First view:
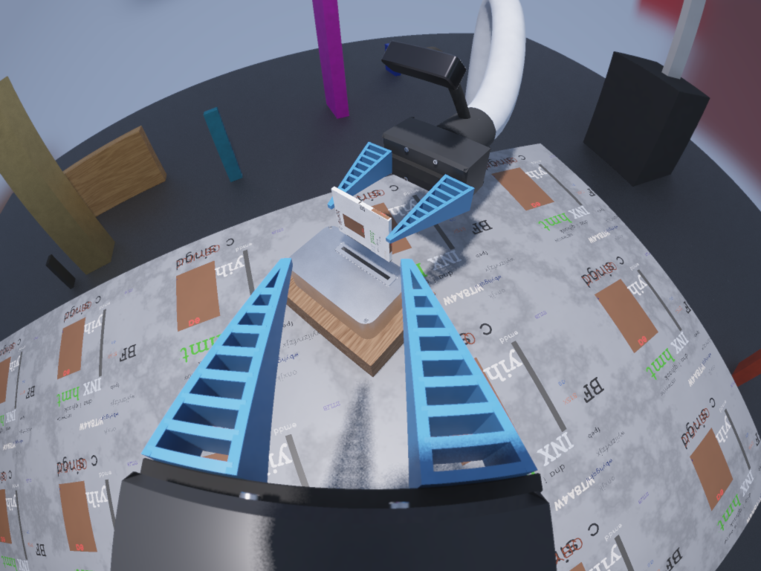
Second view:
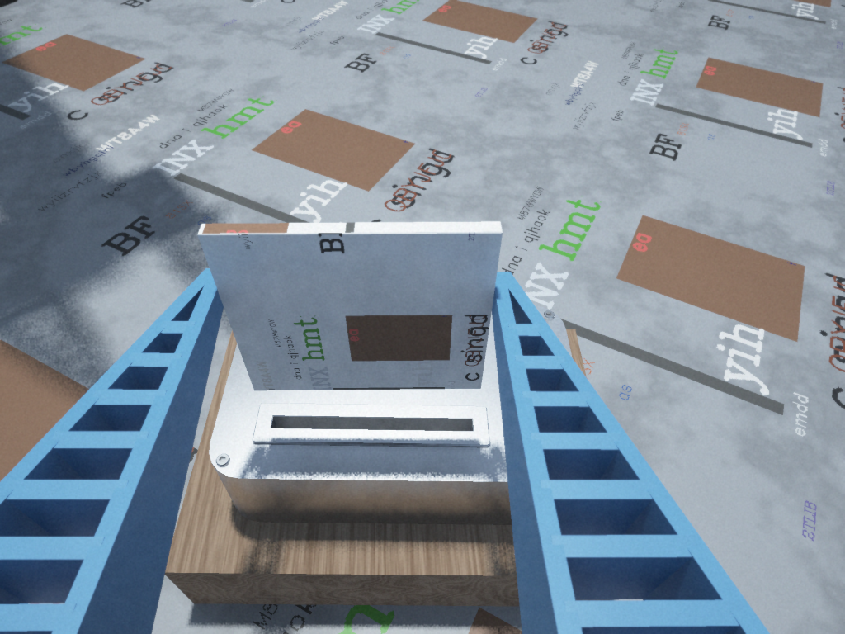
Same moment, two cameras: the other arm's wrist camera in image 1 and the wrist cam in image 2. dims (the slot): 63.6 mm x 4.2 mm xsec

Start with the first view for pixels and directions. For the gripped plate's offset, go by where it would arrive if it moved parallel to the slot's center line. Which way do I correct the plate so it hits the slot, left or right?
left

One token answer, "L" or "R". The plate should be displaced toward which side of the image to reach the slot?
L

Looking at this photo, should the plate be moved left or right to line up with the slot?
It should be moved left.

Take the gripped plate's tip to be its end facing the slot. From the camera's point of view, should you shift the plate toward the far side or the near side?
The near side

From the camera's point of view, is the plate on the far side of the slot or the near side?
The far side

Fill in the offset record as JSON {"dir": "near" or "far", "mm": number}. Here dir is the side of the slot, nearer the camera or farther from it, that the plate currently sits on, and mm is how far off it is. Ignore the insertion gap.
{"dir": "far", "mm": 1.5}

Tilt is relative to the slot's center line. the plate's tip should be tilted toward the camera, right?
yes

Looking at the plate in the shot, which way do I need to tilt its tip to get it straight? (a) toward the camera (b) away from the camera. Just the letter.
a
